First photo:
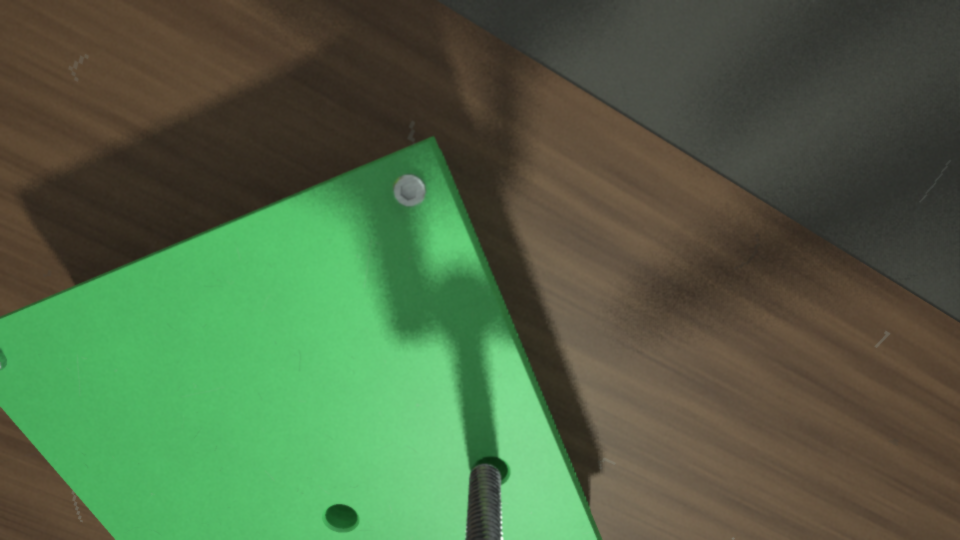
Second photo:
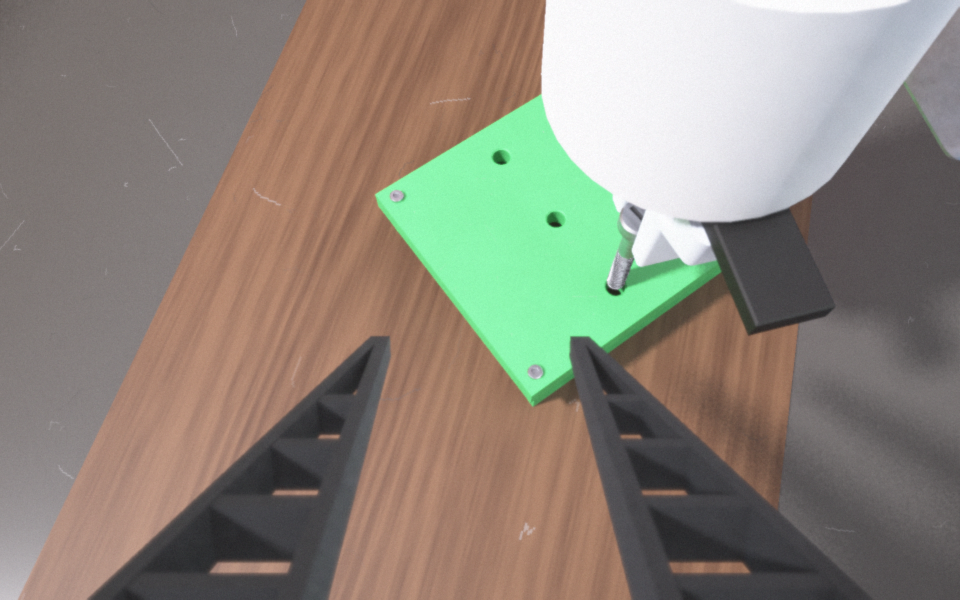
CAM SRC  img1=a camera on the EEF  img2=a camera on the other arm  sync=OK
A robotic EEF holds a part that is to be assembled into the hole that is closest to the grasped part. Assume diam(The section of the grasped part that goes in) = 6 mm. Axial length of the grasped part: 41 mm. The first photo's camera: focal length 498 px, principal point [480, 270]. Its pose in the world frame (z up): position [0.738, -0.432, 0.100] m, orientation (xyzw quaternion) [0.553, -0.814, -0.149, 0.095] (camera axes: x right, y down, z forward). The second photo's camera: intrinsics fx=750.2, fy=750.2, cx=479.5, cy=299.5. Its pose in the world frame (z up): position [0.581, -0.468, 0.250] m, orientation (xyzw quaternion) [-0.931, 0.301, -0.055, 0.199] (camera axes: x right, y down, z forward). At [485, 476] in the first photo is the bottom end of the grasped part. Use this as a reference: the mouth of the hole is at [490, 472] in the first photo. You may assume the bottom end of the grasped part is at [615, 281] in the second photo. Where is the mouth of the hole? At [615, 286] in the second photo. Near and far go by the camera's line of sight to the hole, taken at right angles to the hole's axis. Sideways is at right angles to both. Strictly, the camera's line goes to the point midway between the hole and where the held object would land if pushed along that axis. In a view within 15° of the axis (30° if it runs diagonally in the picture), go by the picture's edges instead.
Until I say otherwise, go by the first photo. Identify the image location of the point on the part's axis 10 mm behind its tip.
[484, 518]

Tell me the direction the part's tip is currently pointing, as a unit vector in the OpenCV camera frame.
[0.02, -0.32, 0.95]

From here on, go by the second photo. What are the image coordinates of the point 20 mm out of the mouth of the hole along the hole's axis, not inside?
[625, 258]

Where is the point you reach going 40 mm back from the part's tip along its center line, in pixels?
[639, 218]

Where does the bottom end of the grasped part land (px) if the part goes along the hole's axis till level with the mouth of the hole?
[615, 283]

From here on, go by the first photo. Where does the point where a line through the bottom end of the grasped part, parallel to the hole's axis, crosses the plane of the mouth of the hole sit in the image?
[485, 471]

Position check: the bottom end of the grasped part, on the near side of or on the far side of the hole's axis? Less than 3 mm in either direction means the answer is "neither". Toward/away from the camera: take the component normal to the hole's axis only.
neither

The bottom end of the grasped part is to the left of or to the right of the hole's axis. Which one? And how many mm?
left, 1.1 mm

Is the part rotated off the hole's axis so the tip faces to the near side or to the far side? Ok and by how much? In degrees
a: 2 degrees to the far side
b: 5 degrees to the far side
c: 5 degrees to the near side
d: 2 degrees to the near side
a

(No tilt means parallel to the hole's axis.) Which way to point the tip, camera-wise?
Toward the camera.
